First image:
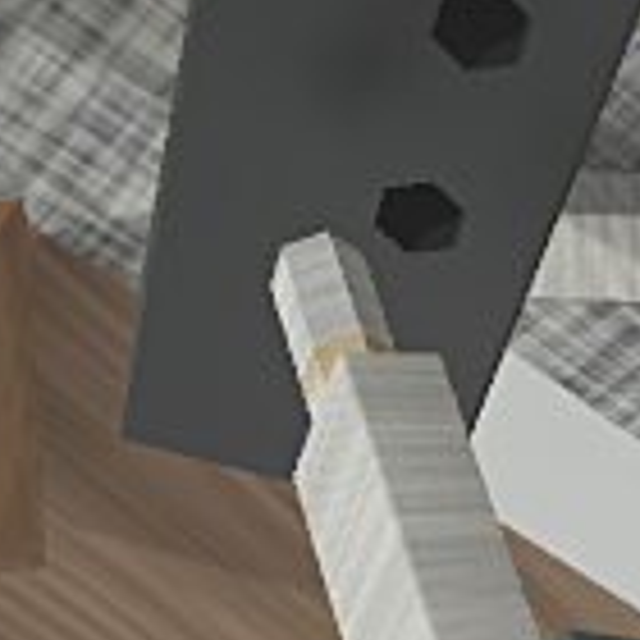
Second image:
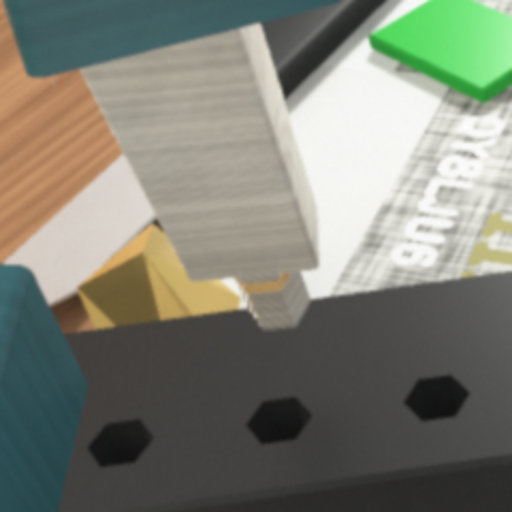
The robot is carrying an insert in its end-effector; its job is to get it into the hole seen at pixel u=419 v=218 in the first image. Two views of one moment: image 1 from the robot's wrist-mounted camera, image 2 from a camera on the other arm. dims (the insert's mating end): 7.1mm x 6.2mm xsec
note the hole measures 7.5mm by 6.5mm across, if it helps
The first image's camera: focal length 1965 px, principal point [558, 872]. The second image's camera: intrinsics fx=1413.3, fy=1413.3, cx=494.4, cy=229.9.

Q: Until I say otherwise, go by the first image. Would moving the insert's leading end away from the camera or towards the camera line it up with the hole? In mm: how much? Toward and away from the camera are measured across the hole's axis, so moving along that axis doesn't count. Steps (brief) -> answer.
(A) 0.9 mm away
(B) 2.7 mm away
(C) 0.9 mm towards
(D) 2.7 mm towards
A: The first image: tip at [315, 266], hole at [419, 218]
The second image: tip at [279, 304], hole at [279, 420]
Let g be the gap along the axis, d the offset away from the first image's camera, and s the offset to the right in the first image
s ≈ -7.1 mm
In the first image it looks 4.5 mm out along the axis: 0.65 g + 0.76 d + 0.03 s = 4.5
In the second image it looks 3.5 mm across the axis (right is positive): -0.99 d - 0.11 s = 3.5
Solving: g = 10.5 mm, d = -2.7 mm
So: B
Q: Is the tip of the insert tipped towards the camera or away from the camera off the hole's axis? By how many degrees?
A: Towards, 2°
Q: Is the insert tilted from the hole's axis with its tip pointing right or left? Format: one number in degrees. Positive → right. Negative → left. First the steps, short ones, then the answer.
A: Tip at [315, 266]
30 mm back along its center line: [423, 597]
If it were straight, that would be at [258, 583]
The difference has a component of 165.5 px right
At about 15.27 px/mm, that's 165.5 / 15.27 = 10.8 mm
Its back end leans asin(10.8 / 30) = 21° that way, so its tip points left
So: -21
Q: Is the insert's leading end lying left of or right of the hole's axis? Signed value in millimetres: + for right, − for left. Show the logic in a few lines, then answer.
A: Tip at [315, 266], hole at [419, 218]
Gap along the axis ≈ 10.5 mm
Pushed straight in, it lands at [332, 171]
Its miss has a component of 93.6 px left
Scale that way ≈ 13.17 px/mm
Offset = 93.6 / 13.17 = 7.1 mm
So: -7.1
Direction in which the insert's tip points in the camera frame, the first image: [-0.29, -0.87, 0.41]
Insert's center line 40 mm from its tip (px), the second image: [196, 103]
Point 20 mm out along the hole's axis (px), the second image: [241, 288]
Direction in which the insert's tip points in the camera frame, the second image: [0.04, 0.48, 0.88]
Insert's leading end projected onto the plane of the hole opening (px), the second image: [297, 370]
